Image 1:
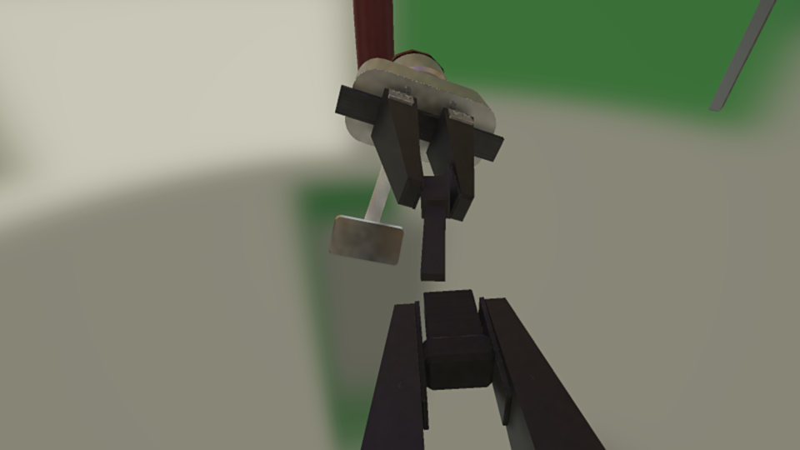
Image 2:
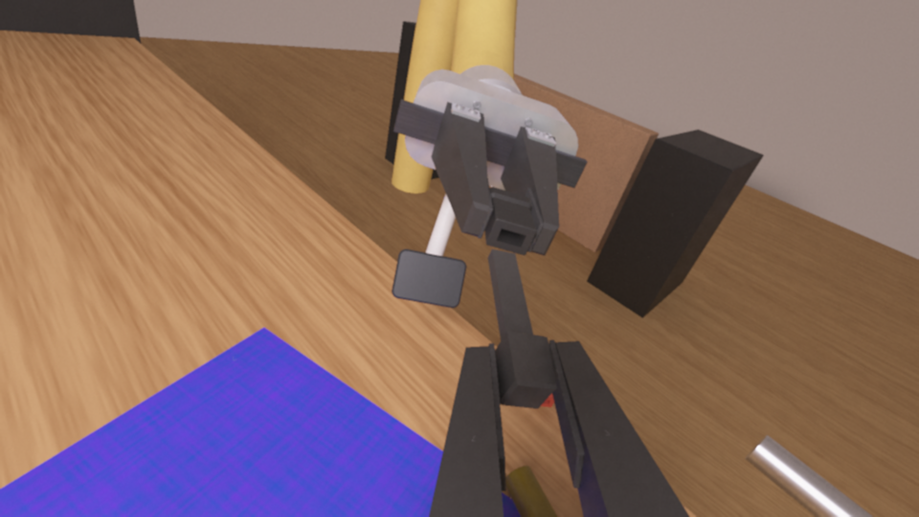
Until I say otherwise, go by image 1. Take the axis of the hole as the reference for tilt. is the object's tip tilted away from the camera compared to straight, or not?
yes

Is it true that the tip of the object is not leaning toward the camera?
Yes

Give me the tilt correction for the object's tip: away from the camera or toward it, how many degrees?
Toward the camera, 10°

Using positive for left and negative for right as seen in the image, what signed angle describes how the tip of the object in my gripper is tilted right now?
8°

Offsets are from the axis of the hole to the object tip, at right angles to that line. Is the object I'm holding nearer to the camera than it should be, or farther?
It's nearer than it should be.

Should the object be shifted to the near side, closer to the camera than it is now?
No

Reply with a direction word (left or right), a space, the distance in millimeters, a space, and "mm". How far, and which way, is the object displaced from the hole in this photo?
left 4.0 mm
